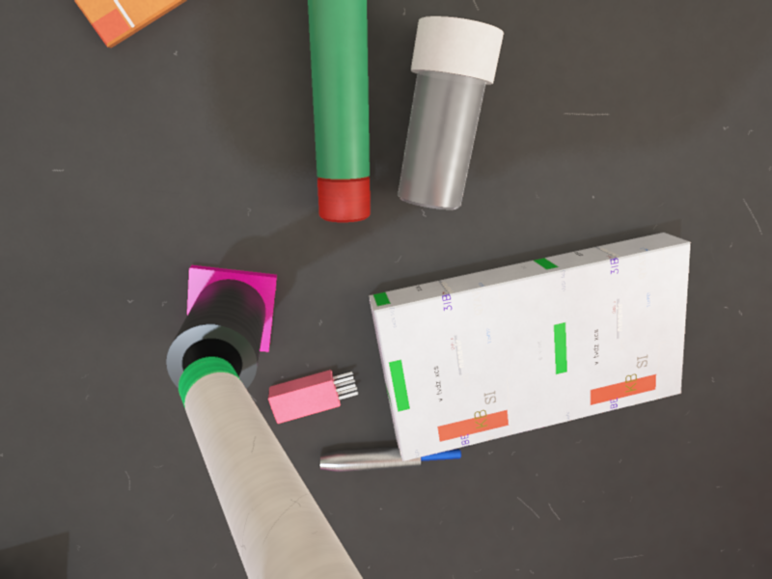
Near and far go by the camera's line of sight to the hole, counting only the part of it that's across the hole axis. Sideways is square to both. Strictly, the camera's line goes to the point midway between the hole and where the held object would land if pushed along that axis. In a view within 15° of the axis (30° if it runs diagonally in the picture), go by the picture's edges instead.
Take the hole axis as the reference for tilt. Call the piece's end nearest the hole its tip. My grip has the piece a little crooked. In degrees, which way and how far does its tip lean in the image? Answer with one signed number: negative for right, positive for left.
20°
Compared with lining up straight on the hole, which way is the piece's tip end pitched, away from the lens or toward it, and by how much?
Away from the lens, 9°
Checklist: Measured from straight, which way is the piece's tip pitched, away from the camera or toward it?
The tip is pitched 9° away from the camera.
